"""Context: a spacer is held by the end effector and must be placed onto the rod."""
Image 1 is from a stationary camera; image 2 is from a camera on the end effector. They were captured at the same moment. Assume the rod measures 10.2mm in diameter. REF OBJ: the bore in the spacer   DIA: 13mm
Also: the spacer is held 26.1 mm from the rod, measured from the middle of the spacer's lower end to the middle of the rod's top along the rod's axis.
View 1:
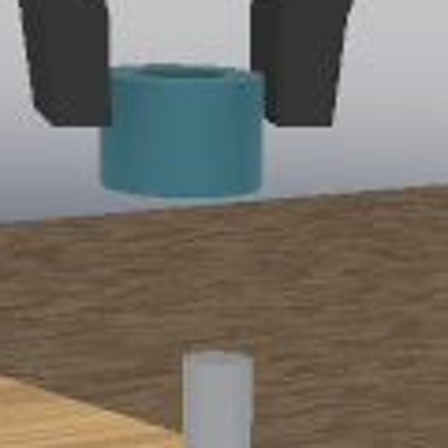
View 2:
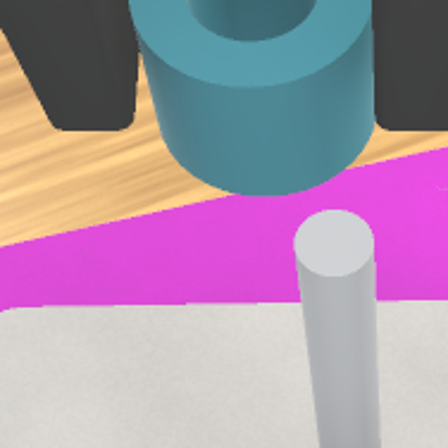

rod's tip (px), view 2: (334, 242)
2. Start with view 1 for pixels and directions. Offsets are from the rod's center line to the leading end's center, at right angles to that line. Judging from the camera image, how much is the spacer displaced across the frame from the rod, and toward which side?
5.5 mm toward the left
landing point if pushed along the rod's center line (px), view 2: (287, 253)
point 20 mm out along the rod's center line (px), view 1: (218, 225)
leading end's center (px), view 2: (267, 107)
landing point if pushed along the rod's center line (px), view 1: (181, 361)
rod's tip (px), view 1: (217, 358)
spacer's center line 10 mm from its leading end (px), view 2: (258, 37)
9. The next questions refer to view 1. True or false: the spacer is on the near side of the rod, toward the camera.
True
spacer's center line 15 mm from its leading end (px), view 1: (181, 82)
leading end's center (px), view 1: (181, 185)
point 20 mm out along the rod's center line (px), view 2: (325, 133)
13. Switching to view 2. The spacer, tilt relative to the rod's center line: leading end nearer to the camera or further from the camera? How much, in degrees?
0°
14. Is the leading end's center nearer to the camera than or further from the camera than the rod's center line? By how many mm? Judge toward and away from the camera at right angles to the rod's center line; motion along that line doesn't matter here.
nearer, 1.0 mm
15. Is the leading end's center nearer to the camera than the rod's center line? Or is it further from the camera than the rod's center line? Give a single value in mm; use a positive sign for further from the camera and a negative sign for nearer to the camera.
-1.0
